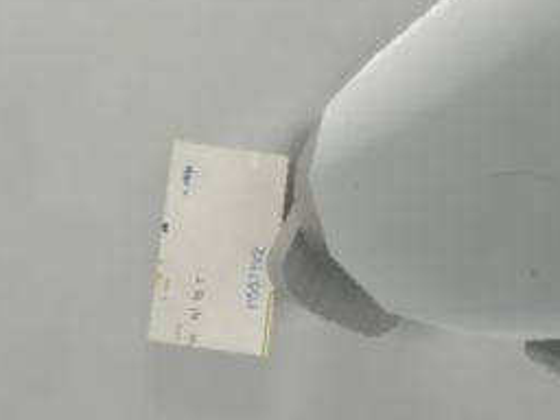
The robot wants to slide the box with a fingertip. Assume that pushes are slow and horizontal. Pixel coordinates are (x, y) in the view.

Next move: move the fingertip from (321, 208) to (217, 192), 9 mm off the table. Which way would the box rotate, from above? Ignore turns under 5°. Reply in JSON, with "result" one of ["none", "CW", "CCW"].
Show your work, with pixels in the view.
In the view, it goes mostly left.
The center of mass is at (218, 246).
The push's line passes above the center of mass.
Pushing left, above the center of mass, turns it counterclockwise.
Answer: {"result": "CCW"}
